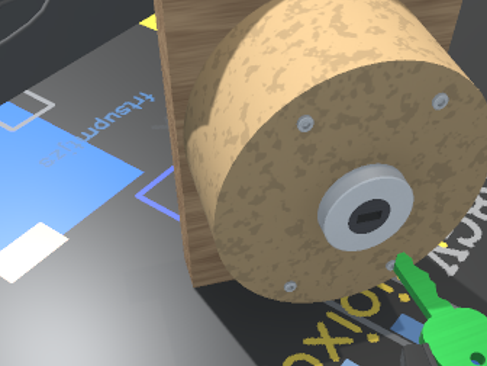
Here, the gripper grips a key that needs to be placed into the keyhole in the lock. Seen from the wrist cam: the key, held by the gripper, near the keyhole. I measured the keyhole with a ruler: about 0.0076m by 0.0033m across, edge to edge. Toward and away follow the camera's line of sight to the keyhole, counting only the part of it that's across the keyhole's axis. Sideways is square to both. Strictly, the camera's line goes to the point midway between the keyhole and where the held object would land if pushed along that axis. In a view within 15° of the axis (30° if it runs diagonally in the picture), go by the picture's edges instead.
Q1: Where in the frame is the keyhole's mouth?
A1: (369, 216)
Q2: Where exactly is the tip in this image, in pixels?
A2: (399, 256)
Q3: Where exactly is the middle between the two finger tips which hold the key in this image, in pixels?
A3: (465, 348)
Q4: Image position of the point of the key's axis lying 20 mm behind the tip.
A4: (436, 307)
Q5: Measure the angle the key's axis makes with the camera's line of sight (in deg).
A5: 60 degrees
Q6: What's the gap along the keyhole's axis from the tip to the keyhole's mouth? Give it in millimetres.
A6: 12 mm
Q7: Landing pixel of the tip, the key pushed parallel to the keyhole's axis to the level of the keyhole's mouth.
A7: (383, 229)
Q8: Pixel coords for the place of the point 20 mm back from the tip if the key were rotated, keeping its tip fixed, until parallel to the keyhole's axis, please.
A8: (429, 307)
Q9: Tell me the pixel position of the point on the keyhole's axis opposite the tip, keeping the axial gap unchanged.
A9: (384, 244)
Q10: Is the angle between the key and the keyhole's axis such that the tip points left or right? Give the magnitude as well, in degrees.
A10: Left, 5 degrees
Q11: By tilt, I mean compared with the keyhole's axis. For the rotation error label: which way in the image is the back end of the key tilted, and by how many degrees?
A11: Right, 5°
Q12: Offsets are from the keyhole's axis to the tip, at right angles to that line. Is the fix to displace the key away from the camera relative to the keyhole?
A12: No
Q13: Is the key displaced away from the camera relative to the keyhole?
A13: Yes
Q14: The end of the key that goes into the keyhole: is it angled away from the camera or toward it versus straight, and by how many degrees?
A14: Toward the camera, 6°
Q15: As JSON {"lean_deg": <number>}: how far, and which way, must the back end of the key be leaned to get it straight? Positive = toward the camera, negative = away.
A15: {"lean_deg": 6}
